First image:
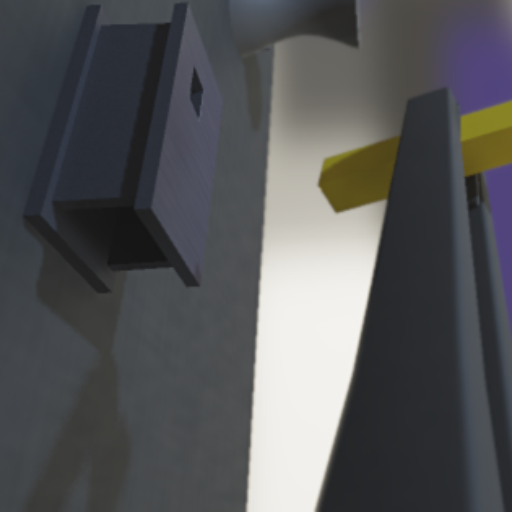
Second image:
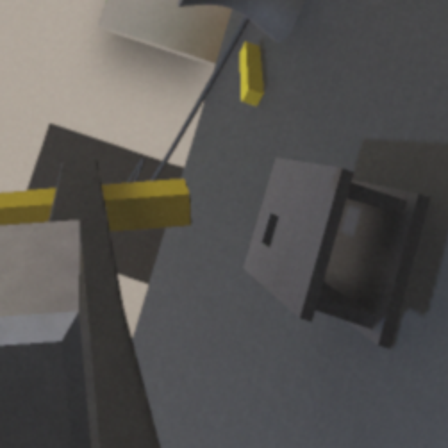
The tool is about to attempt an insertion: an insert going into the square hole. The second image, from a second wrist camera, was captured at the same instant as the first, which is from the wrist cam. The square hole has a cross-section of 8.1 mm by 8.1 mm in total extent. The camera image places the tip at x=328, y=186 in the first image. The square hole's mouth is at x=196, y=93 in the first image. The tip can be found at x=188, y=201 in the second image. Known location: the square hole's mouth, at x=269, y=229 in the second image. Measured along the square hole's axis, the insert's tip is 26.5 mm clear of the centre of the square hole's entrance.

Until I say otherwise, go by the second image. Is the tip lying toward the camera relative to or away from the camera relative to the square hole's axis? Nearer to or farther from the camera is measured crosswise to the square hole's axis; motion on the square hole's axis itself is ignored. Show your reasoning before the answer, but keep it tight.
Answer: The second image: tip at x=188, y=201, square hole at x=269, y=229
The first image: tip at x=328, y=186, square hole at x=196, y=93
Let g be the gap along the axis, d the offset away from the second image's camera, and s the offset downward in the second image
s ≈ -0.1 mm
In the second image it looks 18.3 mm out along the axis: 0.95 g + 0.3 d = 18.3
In the first image it looks 18.7 mm across the axis (down is positive): -0.81 d - 0.58 s = 18.7
Solving: g = 26.5 mm, d = -23.0 mm
Answer: Toward
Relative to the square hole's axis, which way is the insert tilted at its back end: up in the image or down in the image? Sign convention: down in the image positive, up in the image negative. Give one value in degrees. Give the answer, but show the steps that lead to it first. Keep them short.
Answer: Tip at x=188, y=201
30 mm back along its center line: x=56, y=211
If it were straight, that would be at x=62, y=159
The difference has a component of 51.8 px down in the image
At about 4.49 px/mm, that's 51.8 / 4.49 = 11.5 mm
Its back end leans asin(11.5 / 30) = 23° that way, so its tip points up in the image
Answer: +23
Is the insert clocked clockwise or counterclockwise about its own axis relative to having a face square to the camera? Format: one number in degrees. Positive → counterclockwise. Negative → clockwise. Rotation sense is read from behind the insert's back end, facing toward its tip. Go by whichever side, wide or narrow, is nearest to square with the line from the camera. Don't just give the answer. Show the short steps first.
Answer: Across its tip, its midline runs from x=187, y=186 to x=189, y=217
Square to the camera, that would run from x=186, y=184 to x=190, y=219
So it's rolled about 27° clockwise
Answer: -27
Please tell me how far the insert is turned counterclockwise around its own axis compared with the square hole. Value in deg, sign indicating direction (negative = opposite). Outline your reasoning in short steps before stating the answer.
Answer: Across its tip, its midline runs from x=187, y=186 to x=189, y=217
Matched to the square hole, that would run from x=186, y=184 to x=190, y=219
So it's rolled about 20° clockwise
Answer: -20
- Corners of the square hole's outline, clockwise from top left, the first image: x=194, y=65, x=203, y=90, x=199, y=120, x=189, y=96
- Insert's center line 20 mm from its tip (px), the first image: x=426, y=157
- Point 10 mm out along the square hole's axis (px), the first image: x=247, y=91
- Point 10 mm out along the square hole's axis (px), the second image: x=233, y=217
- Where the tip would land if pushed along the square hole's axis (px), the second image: x=301, y=239
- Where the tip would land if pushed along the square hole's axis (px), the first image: x=184, y=194
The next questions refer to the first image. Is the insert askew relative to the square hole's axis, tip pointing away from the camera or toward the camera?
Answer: Away
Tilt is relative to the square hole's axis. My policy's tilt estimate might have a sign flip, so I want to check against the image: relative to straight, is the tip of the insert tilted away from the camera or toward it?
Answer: The tip is tilted away from the camera.
